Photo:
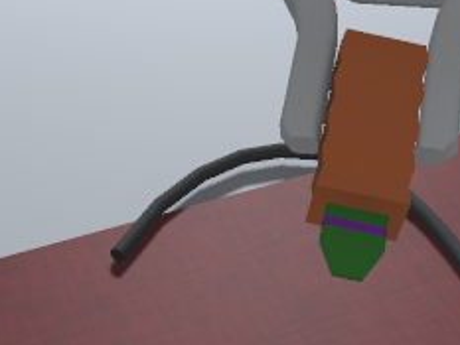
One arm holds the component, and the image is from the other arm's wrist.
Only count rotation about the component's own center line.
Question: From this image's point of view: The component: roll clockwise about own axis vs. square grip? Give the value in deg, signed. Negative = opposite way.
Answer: 12
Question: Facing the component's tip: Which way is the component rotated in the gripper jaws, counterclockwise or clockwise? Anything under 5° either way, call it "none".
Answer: clockwise
